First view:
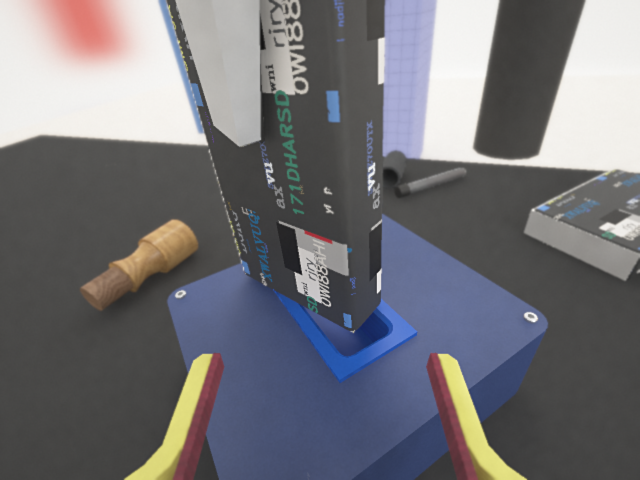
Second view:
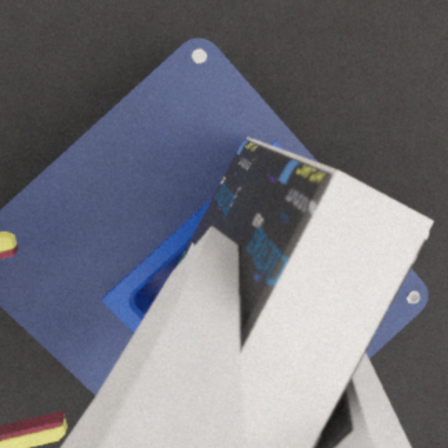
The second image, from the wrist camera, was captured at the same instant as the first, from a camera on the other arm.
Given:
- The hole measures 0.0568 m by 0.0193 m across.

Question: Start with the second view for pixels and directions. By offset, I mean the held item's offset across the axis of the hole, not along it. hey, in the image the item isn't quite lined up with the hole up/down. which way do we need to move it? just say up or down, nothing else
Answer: down

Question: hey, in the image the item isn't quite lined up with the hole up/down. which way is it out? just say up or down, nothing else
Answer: up

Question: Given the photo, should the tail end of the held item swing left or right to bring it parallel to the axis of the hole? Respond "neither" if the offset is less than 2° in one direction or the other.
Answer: neither

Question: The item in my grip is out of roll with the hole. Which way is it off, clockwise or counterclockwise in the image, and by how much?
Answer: Counterclockwise, by 20°.

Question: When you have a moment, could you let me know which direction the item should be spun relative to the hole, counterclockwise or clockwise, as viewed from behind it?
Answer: Clockwise

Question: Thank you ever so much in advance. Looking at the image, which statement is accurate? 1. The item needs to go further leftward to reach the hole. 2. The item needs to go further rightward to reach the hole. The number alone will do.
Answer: 1

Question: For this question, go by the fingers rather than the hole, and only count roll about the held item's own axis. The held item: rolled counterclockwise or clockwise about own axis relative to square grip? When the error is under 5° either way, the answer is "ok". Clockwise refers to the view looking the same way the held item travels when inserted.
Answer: counterclockwise

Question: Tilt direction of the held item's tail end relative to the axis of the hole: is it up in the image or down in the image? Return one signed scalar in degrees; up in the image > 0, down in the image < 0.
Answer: 0
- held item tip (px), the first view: (307, 287)
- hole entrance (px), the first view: (324, 291)
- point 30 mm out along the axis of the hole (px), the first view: (316, 225)
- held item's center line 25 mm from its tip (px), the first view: (299, 233)
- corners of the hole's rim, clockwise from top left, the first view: (271, 263), (309, 247), (393, 328), (344, 357)
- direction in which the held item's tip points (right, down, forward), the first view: [0.08, 0.82, 0.57]
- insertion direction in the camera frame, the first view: [0.08, 0.81, 0.58]
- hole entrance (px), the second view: (224, 257)
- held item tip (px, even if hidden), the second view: (227, 236)
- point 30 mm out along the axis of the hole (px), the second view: (234, 287)
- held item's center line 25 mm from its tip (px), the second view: (238, 256)
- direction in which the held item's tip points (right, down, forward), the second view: [-0.15, -0.12, 0.98]
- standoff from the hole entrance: 0.7 mm
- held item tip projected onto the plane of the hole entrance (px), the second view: (227, 235)
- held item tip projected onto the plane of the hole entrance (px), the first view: (308, 288)

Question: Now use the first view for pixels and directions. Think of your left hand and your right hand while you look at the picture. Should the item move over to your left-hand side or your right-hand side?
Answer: It should move over to the right-hand side.

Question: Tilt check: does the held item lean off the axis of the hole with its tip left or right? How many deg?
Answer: 0°
